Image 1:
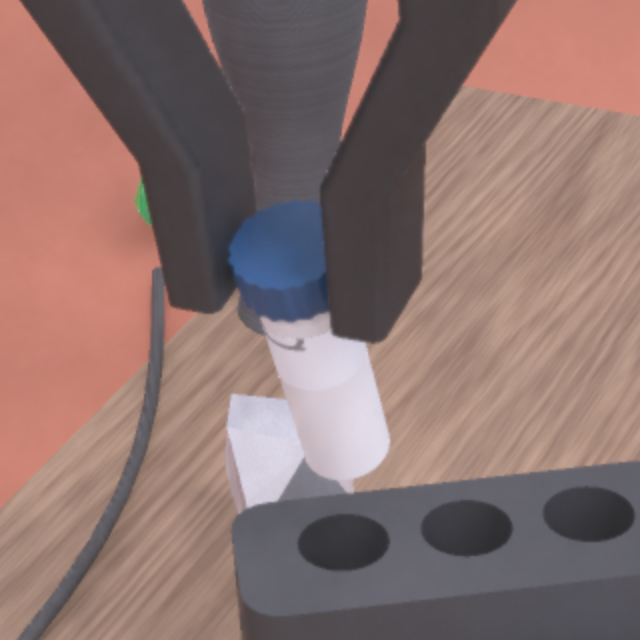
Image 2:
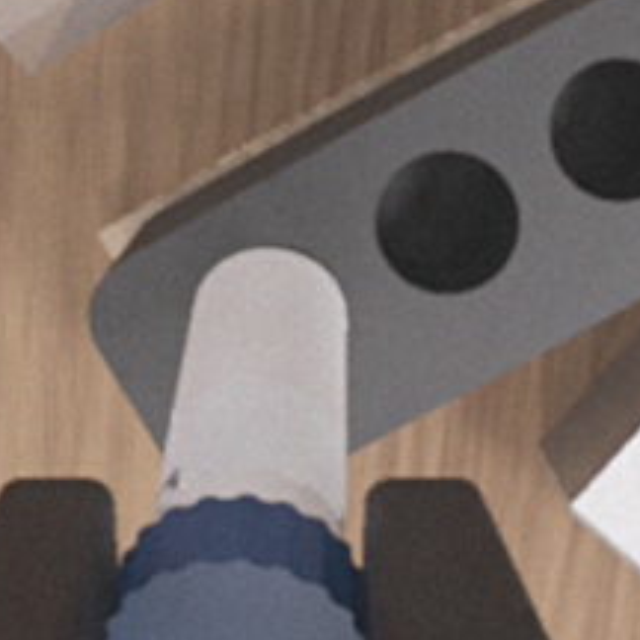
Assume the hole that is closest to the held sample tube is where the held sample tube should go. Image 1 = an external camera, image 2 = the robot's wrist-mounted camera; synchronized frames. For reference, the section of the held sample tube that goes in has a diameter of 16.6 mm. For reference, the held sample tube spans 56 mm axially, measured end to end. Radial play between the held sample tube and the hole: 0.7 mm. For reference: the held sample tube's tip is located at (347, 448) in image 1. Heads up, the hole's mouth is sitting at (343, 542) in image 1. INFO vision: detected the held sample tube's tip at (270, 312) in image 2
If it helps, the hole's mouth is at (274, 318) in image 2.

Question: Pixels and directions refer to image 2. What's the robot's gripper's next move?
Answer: Swing the held sample tube's rear end 2 deg right and 17 deg up in the image, pivoting on its tip. Move the held sample tube 4.7 mm down in the image. Then push it straight in.
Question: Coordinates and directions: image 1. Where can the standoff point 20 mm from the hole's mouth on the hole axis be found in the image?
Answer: (339, 459)
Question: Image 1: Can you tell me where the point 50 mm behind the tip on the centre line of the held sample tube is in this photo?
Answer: (295, 267)
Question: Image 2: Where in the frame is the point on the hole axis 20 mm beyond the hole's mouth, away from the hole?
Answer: (272, 355)
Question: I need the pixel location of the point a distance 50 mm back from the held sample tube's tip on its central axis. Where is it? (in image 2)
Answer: (239, 614)
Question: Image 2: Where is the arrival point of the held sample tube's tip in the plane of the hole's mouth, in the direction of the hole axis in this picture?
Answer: (272, 281)
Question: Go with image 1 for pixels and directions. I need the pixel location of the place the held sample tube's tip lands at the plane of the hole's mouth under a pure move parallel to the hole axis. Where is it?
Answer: (351, 528)
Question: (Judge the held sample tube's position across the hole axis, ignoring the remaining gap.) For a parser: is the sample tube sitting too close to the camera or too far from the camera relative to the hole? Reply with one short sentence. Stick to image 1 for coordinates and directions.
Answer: It is too far from the camera.
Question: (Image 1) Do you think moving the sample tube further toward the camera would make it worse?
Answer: No
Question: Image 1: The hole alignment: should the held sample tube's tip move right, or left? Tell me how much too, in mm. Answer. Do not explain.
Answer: Left, 1.6 mm
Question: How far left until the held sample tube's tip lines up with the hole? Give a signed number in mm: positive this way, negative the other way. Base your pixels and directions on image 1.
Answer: 1.6
